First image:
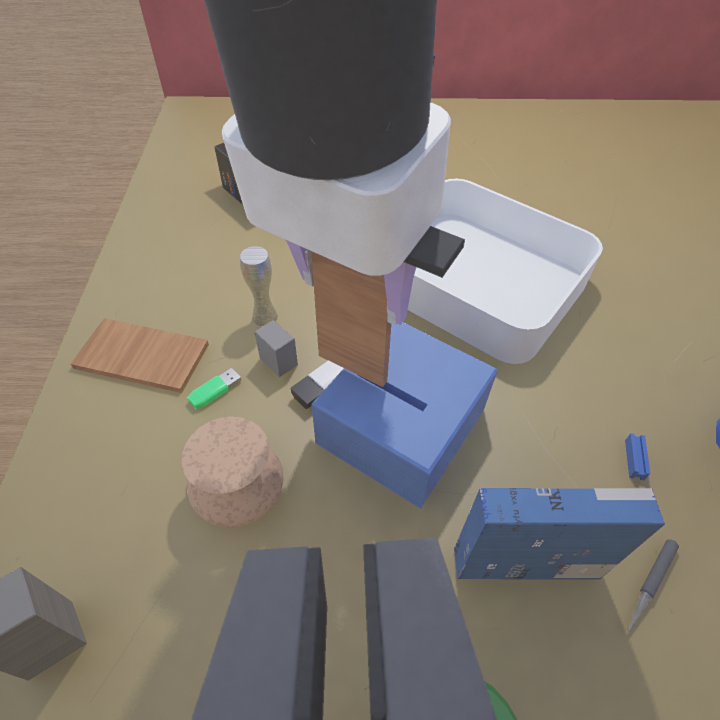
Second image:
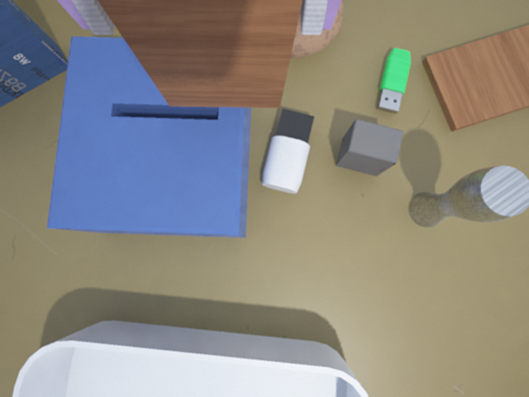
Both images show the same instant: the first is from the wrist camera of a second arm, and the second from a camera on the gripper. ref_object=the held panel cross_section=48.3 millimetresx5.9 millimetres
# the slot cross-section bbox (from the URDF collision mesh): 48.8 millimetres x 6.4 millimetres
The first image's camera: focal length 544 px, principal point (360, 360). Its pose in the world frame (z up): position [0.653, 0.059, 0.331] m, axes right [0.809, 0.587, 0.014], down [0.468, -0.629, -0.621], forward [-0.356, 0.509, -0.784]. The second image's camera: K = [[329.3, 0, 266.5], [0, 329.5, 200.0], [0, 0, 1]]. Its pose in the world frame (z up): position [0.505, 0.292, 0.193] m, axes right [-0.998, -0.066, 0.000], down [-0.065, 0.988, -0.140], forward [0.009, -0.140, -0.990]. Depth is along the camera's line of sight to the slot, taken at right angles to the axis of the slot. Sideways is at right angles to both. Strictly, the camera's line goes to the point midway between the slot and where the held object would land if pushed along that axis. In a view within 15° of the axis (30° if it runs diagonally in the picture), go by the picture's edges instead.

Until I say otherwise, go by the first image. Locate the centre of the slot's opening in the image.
(392, 389)
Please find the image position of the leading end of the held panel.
(352, 368)
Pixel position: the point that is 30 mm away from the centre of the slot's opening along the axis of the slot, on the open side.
(395, 360)
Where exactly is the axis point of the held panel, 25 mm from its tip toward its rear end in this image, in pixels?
(352, 341)
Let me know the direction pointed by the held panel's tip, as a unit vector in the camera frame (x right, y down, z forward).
[-0.01, 0.67, 0.74]
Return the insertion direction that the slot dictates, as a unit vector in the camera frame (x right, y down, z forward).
[-0.01, 0.62, 0.78]
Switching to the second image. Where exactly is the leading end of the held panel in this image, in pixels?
(225, 100)
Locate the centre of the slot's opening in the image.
(165, 111)
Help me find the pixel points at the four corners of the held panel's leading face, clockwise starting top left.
(170, 93), (279, 95), (279, 108), (169, 106)
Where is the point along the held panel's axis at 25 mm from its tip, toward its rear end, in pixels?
(219, 74)
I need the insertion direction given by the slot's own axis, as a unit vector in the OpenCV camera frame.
[0.00, 0.14, 0.99]
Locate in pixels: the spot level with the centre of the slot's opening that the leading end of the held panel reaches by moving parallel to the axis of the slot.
(226, 105)
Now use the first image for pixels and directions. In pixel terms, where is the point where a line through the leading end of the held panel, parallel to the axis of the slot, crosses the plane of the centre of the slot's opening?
(352, 373)
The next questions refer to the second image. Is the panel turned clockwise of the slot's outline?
No.
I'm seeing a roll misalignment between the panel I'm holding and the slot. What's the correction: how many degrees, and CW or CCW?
2° CW
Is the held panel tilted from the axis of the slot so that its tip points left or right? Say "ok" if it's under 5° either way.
ok
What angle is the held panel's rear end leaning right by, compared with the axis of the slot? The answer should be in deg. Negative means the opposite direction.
1
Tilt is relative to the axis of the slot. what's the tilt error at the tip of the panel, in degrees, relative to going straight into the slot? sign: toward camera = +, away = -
-4°
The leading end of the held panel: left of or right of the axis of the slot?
Right
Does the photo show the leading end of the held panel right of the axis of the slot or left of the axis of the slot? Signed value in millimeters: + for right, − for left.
26.1
